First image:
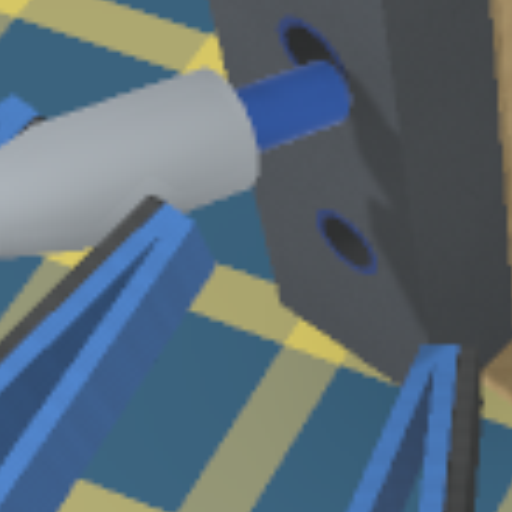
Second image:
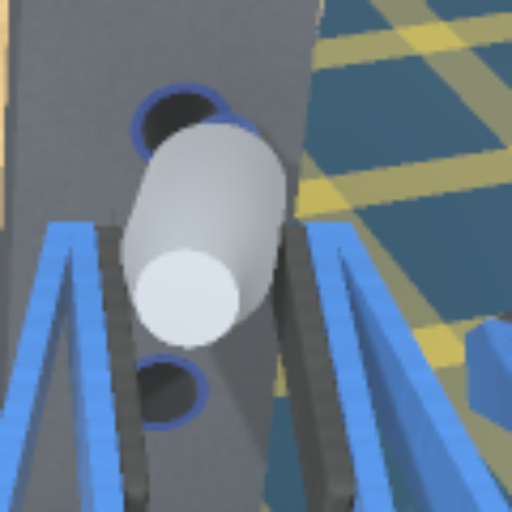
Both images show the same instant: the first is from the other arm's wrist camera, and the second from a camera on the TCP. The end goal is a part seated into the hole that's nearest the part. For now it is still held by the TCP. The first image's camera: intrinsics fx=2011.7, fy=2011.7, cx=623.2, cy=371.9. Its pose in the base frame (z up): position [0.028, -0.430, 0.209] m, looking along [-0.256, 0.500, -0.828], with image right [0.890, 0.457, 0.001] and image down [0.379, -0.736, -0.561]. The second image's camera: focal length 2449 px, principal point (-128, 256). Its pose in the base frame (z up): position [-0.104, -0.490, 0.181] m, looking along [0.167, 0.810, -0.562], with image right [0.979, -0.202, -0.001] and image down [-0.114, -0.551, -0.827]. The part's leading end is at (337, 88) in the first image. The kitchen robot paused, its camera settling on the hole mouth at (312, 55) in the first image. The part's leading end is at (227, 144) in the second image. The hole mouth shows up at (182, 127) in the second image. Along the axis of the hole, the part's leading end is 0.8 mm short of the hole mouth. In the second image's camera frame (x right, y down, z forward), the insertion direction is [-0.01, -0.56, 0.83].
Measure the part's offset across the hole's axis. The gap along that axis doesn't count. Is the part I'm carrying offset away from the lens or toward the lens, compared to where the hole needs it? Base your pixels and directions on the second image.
It's offset away from the lens.
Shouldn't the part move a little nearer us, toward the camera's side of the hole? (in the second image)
Yes
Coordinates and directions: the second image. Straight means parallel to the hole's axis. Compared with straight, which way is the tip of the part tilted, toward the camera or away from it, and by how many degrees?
Away from the camera, 16.4°
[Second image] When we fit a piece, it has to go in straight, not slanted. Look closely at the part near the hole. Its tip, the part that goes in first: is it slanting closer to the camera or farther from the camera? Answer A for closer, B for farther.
B
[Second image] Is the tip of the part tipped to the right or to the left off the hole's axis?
right
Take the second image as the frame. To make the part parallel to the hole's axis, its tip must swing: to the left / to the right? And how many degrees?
8.8° left
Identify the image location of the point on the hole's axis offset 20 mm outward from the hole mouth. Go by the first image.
(139, 201)
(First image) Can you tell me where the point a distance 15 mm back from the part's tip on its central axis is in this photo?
(180, 144)
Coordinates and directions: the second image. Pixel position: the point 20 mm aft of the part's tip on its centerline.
(203, 232)
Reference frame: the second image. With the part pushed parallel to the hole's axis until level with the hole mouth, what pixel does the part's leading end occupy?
(225, 139)
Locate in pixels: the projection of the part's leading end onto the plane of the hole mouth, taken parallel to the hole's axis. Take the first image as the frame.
(344, 83)
